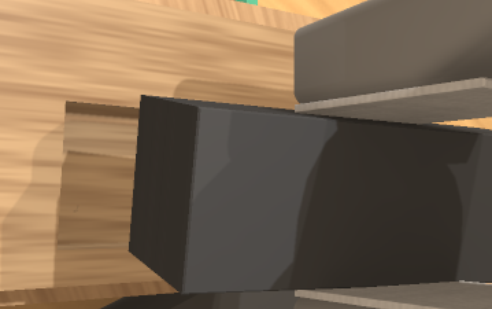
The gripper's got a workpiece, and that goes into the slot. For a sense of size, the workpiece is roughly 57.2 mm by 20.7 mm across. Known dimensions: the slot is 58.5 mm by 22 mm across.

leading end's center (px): x=323, y=182
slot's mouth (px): x=229, y=181
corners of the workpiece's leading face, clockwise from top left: x=140, y=94, x=477, y=127, x=461, y=248, x=127, y=250
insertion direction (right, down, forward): [-0.66, -0.12, 0.74]
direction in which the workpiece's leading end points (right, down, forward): [-0.52, -0.17, 0.84]
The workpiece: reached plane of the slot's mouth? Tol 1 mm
no
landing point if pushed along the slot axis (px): x=235, y=168
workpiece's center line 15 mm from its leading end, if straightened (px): x=393, y=193
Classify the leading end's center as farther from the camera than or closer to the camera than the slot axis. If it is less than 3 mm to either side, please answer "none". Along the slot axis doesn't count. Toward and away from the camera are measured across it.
none
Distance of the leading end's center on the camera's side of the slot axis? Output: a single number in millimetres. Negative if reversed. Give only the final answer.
-0.7
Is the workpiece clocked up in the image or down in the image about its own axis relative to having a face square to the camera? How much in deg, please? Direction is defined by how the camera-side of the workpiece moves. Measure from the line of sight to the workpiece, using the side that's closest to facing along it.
13 degrees down
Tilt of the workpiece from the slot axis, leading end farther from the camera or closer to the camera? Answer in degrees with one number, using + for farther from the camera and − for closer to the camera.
10
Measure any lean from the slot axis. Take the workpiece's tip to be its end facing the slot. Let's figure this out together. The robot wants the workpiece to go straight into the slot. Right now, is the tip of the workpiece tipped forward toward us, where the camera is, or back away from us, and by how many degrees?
Back away from us, 10 degrees.
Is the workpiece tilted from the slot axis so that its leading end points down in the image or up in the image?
up
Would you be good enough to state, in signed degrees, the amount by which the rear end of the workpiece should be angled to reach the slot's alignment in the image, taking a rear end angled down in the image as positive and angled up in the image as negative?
-4°
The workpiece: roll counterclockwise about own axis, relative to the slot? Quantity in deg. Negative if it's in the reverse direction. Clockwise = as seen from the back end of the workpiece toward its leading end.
1
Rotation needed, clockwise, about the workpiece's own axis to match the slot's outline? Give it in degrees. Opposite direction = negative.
1
